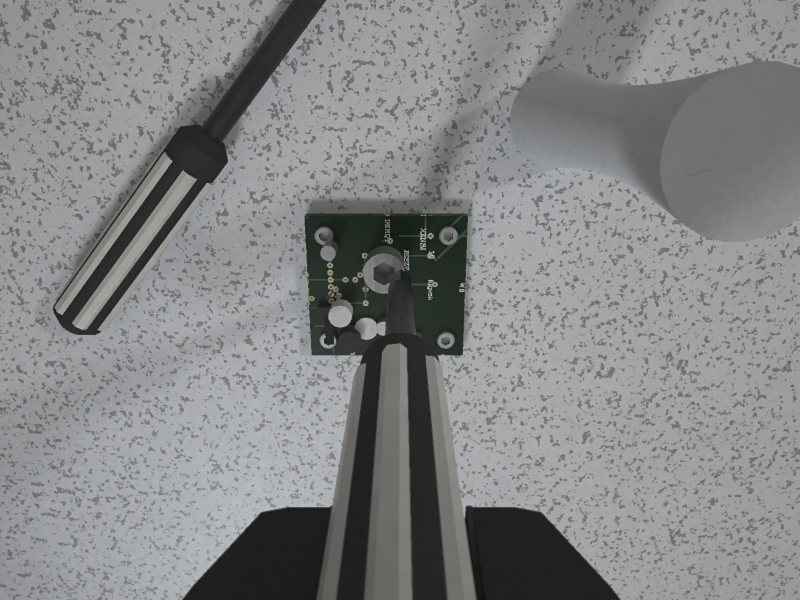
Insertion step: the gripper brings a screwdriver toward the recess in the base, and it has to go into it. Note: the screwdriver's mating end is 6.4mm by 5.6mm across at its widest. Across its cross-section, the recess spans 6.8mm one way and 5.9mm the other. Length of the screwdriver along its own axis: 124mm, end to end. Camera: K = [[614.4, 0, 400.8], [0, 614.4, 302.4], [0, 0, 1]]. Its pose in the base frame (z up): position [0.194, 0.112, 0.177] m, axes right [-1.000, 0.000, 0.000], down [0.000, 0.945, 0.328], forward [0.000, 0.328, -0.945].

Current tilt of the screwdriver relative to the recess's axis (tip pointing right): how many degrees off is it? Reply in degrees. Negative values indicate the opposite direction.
0
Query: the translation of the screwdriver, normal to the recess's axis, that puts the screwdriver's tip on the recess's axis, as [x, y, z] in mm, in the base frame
[4.6, -0.1, 0.0]
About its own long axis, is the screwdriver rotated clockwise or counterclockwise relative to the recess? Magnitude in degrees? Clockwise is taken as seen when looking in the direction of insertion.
0°
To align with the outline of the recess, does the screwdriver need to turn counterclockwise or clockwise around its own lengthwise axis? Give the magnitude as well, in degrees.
0°
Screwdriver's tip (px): (400, 280)
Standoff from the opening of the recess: 6 mm
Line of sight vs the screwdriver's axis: 17°
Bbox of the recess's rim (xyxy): [373, 262, 394, 284]
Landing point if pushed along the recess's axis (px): (400, 274)
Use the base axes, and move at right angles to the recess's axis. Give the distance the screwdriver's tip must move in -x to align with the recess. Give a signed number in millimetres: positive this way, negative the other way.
-5
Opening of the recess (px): (383, 273)
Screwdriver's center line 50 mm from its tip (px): (400, 356)
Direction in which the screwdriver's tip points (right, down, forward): [0.00, -0.33, 0.94]
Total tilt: 0°
